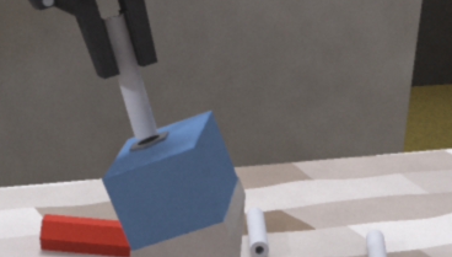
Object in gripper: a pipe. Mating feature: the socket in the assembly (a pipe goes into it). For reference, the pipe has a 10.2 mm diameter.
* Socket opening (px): (148, 140)
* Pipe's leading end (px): (146, 135)
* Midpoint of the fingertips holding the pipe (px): (127, 69)
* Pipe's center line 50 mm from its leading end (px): (114, 26)
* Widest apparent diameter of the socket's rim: 24 px
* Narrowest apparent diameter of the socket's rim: 5 px
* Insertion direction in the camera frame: [0.37, 0.89, 0.26]
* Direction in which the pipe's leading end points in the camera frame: [0.28, 0.93, 0.25]
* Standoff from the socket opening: 2.2 mm
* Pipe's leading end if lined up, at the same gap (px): (146, 135)
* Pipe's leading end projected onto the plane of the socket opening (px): (148, 140)
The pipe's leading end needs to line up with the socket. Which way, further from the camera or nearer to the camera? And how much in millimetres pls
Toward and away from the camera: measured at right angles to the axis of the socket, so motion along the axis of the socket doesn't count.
Unclear from this view: probably between 2.0 mm nearer and 10.0 mm further. A closer look or another angle would help.
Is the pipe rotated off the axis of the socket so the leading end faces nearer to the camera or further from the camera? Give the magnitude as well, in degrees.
Nearer, 1 deg
